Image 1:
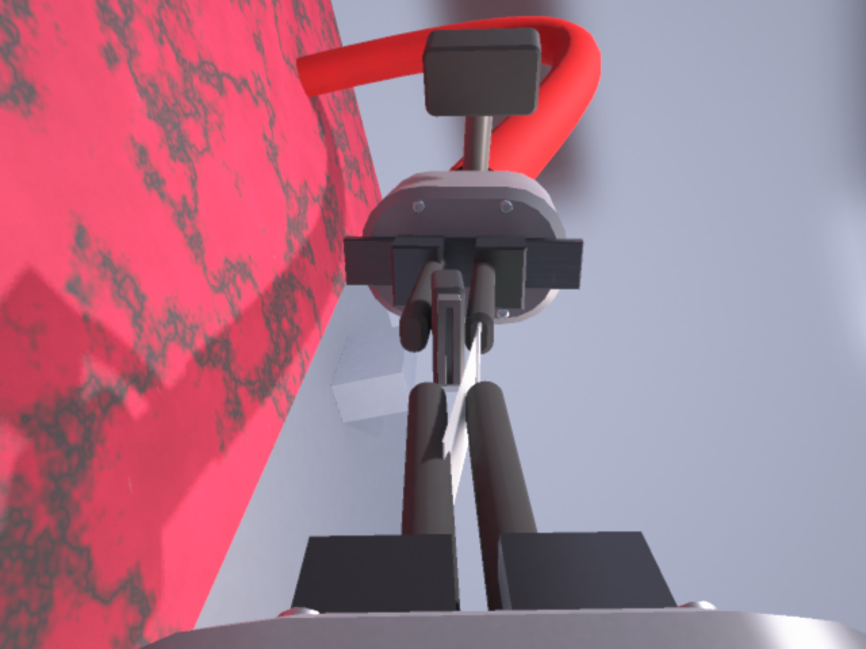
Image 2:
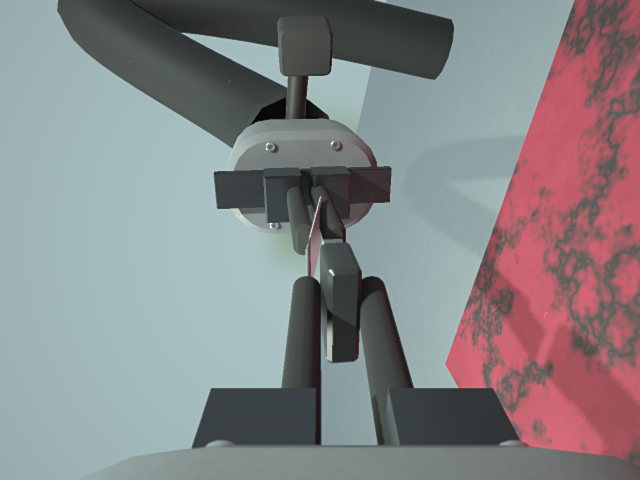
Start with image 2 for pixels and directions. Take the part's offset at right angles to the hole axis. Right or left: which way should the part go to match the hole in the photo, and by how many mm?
Right, 8.0 mm
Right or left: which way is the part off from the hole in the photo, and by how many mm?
Left, 8.0 mm
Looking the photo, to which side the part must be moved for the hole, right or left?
Right
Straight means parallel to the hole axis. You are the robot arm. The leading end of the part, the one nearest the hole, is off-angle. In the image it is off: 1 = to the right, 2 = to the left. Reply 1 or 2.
2
